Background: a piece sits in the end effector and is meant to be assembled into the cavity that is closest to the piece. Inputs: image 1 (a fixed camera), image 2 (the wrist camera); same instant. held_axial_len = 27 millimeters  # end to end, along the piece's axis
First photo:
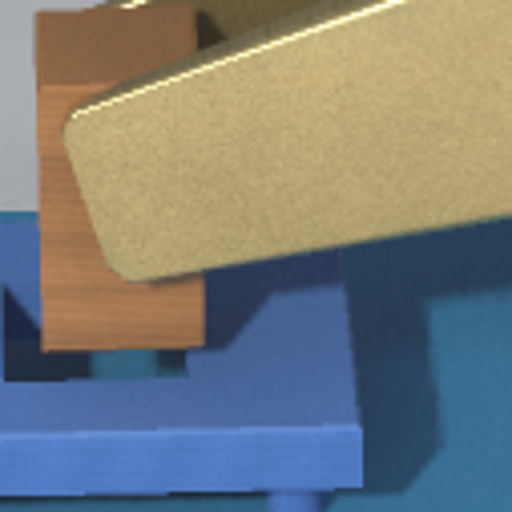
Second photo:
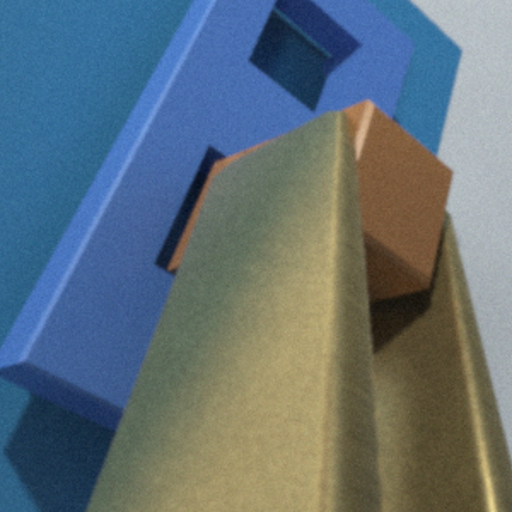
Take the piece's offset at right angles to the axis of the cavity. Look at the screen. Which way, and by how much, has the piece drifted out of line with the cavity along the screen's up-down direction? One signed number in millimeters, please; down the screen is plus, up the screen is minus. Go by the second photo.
+1.1 mm
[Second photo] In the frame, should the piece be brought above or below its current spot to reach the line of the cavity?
Above
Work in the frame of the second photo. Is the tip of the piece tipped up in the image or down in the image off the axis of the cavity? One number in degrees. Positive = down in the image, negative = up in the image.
0
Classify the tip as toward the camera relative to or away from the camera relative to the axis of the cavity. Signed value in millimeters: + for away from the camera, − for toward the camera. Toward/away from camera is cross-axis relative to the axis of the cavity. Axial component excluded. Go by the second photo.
-2.4
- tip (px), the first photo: (120, 310)
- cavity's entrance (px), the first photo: (94, 328)
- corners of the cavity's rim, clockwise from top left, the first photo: (2, 280), (182, 275), (189, 377), (3, 382)
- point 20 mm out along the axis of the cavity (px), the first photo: (90, 136)
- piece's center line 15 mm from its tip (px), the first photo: (118, 165)
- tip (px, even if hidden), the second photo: (235, 245)
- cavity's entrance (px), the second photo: (235, 235)
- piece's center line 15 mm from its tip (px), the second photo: (321, 217)
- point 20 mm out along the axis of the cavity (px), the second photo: (348, 196)
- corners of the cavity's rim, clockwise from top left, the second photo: (209, 144), (304, 211), (263, 329), (153, 264)
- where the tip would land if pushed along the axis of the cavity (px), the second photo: (222, 249)
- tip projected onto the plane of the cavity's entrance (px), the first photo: (121, 333)
